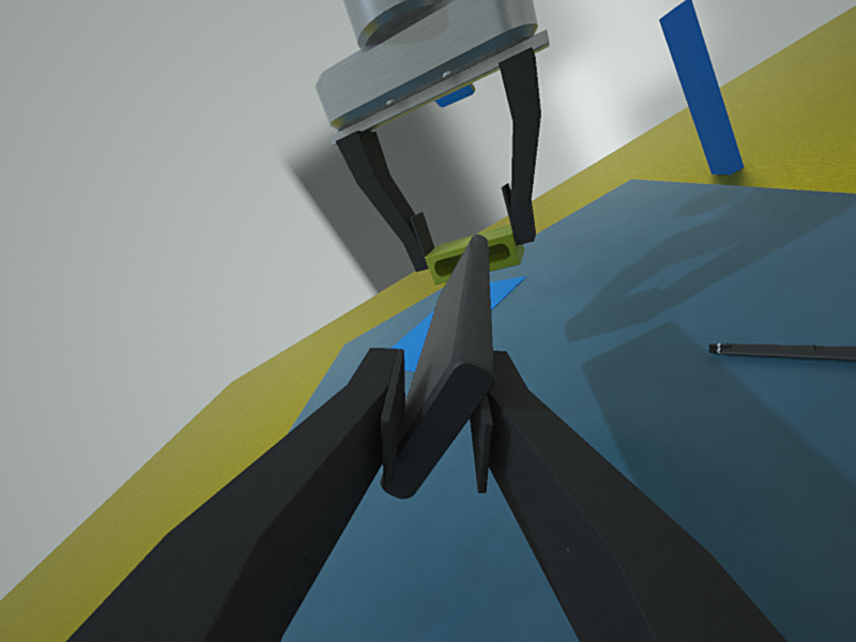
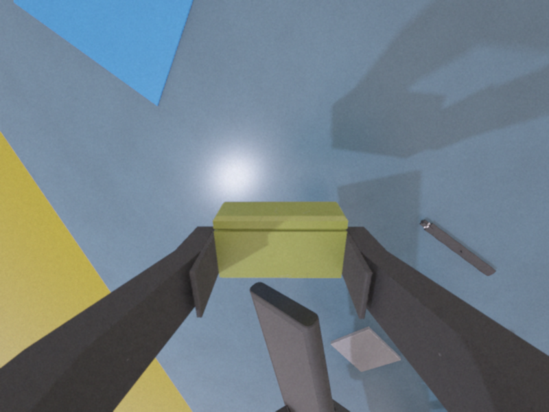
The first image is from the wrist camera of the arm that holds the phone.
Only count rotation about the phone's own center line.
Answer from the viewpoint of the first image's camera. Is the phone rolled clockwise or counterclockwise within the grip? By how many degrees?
clockwise, 26.0°
